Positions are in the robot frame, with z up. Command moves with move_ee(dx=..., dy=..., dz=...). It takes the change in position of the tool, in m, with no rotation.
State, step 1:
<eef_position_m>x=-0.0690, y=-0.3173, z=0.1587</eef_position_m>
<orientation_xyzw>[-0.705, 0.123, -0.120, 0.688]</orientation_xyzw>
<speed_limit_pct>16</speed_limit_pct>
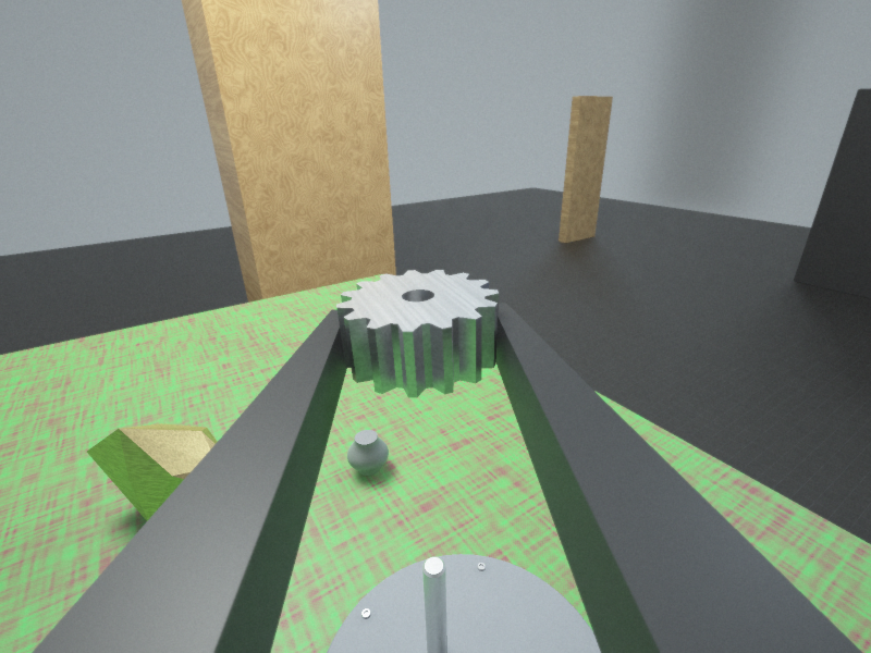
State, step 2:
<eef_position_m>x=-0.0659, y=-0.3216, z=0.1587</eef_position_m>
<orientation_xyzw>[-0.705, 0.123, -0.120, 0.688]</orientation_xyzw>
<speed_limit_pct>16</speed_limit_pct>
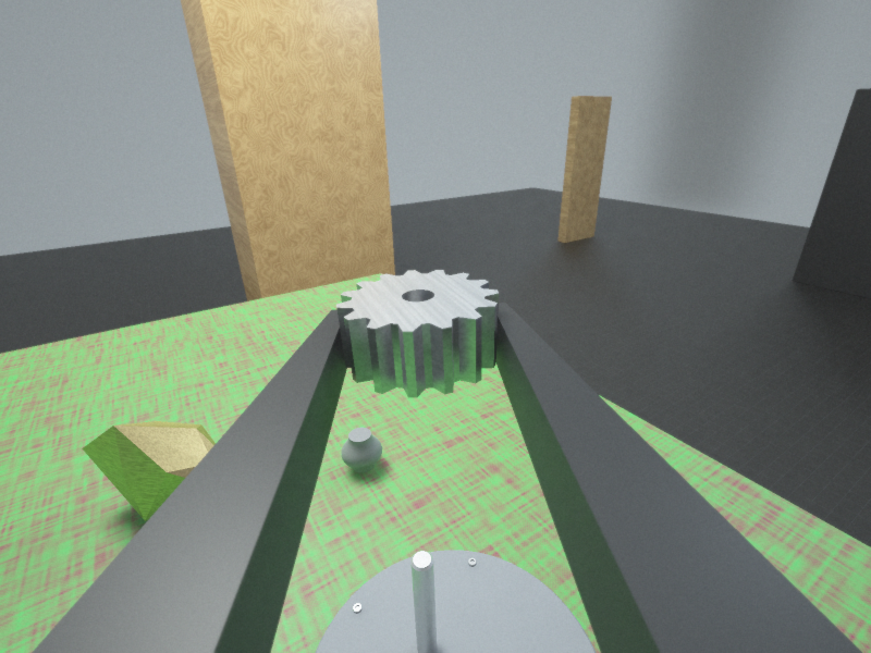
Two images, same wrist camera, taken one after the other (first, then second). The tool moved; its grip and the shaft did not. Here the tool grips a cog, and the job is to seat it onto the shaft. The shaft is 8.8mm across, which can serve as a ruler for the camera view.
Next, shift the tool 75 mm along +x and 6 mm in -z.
move_ee(dx=0.0750, dy=0.0000, dz=-0.0060)
